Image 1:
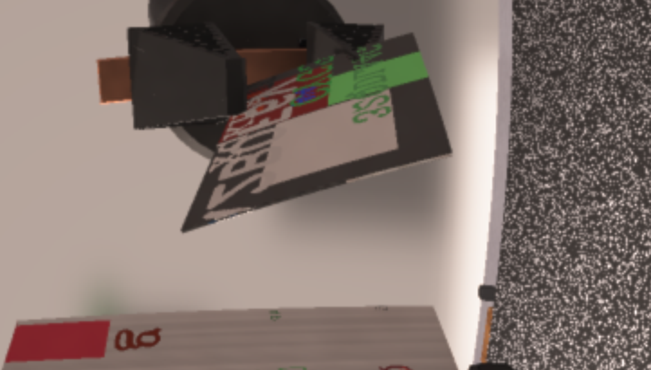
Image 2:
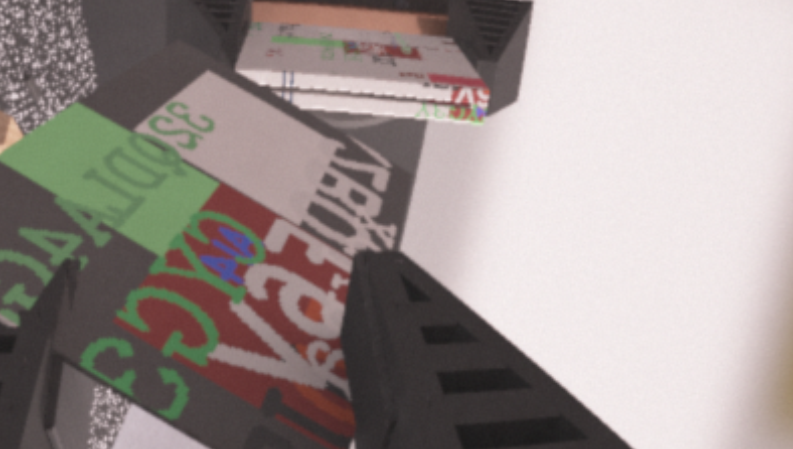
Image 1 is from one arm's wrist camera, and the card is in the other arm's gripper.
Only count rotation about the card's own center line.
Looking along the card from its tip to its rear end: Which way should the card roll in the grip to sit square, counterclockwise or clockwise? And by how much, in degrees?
clockwise, 26°

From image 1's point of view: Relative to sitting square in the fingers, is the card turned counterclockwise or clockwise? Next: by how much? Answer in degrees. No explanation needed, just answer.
counterclockwise, 26°
